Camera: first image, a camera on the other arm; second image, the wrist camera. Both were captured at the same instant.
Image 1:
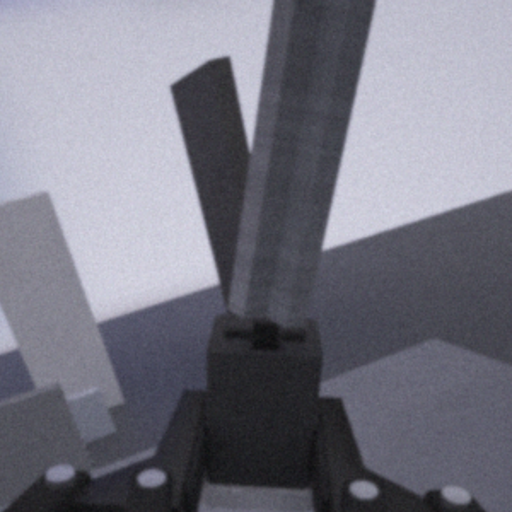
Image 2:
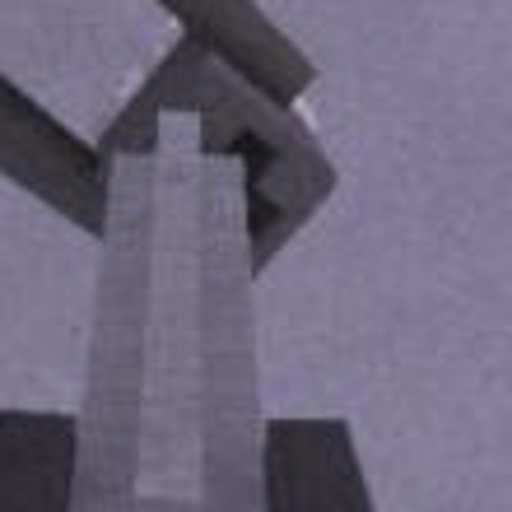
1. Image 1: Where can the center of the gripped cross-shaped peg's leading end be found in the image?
(269, 311)
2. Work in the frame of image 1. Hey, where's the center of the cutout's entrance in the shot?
(265, 334)
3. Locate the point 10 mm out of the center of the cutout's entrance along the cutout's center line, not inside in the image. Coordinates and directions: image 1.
(268, 285)
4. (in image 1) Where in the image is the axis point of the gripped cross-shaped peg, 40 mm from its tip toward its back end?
(315, 60)
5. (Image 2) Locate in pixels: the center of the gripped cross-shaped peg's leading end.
(177, 173)
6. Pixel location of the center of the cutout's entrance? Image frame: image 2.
(220, 191)
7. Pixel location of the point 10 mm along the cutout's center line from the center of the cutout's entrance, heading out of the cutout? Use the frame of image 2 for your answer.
(228, 214)
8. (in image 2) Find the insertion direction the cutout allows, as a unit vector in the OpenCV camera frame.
[-0.05, -0.46, 0.88]
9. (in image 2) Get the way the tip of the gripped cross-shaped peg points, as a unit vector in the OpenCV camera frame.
[0.03, -0.55, 0.84]
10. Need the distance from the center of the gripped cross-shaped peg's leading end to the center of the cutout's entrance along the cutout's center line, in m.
0.0073 m
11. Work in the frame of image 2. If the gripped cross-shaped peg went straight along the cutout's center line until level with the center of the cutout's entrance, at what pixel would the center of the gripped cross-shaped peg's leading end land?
(173, 157)
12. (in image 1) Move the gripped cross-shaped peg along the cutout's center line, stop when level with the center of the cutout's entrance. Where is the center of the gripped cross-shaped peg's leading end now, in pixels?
(266, 347)
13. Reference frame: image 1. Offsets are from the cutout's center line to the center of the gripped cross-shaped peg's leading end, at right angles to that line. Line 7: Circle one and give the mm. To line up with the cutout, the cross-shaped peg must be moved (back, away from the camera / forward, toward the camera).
Back, away from the camera, 7.4 mm
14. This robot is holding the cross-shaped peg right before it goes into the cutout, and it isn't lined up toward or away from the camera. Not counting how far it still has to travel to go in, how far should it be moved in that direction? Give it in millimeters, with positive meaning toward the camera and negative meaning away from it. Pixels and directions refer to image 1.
-7.4 mm
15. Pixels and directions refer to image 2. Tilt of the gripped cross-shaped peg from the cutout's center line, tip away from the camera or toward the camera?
toward
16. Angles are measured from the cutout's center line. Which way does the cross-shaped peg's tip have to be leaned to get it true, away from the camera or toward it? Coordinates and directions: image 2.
Away
